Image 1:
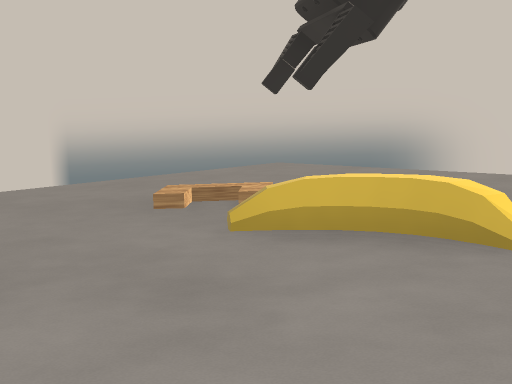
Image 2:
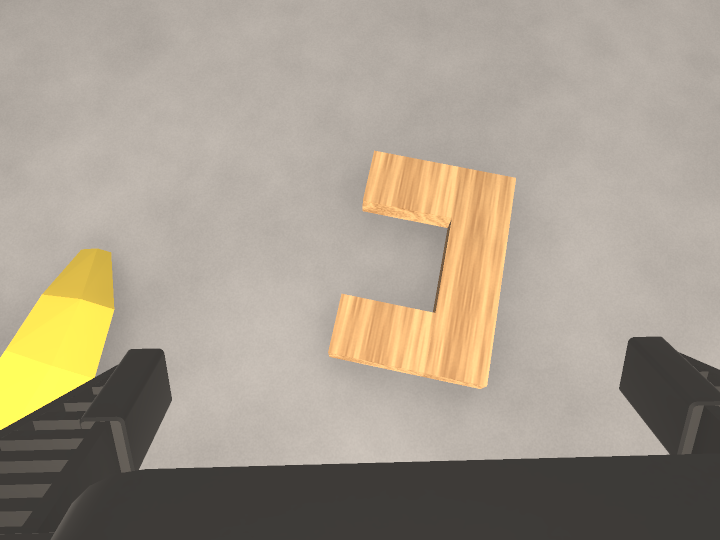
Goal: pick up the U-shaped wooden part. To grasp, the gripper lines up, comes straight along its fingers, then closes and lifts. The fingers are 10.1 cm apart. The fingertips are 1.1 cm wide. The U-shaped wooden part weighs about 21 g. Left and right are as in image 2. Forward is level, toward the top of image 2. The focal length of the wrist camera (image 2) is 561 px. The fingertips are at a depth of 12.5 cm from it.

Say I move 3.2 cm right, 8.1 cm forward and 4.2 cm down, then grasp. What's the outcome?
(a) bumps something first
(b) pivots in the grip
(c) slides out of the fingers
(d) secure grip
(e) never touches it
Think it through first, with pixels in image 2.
Open fingertips: [328, 146] and [625, 140]
Their height above the table: 4.0 cm
Way in: clear.
Between the pads: nothing. They close 4.0 cm to the side of it.
Answer: e
